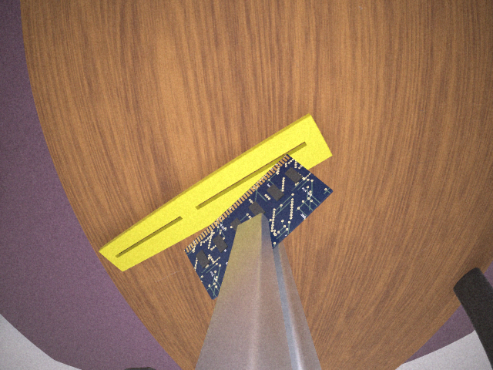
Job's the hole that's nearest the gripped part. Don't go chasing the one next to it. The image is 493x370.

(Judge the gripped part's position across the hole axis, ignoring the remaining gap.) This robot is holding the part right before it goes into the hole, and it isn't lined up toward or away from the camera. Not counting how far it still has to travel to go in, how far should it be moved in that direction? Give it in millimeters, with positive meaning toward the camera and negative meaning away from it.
+6.1 mm
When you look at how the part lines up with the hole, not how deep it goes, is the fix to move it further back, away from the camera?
No
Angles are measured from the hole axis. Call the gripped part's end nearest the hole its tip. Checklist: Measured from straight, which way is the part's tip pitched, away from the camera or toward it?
The tip is pitched 11° toward the camera.
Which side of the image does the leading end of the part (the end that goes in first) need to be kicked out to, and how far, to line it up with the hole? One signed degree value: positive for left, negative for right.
-31°
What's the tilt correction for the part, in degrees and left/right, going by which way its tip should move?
31° right
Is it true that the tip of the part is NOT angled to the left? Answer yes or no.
no
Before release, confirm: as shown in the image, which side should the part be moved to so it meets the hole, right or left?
Right
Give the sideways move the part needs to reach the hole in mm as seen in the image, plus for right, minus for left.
+7.7 mm
